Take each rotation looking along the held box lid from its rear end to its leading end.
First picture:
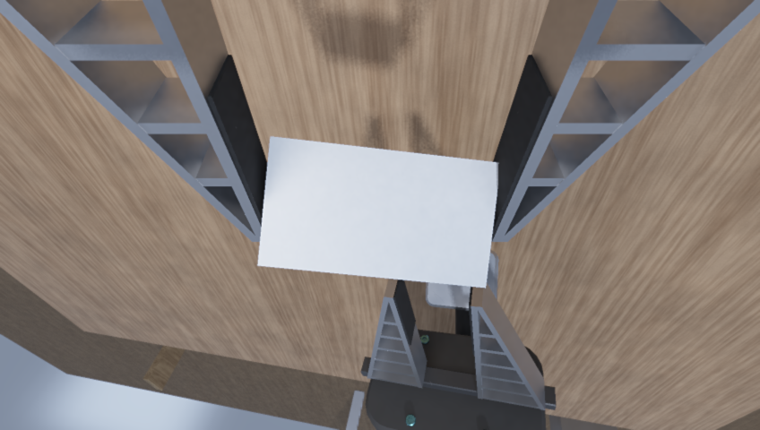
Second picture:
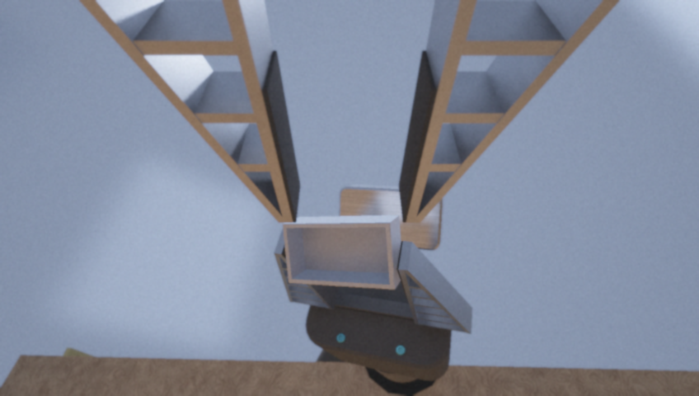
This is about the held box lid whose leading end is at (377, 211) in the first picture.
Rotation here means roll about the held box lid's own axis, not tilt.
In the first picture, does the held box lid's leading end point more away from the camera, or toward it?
away
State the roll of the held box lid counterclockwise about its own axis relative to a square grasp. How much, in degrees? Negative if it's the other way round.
-6
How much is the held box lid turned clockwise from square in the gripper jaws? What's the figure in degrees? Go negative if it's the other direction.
+6
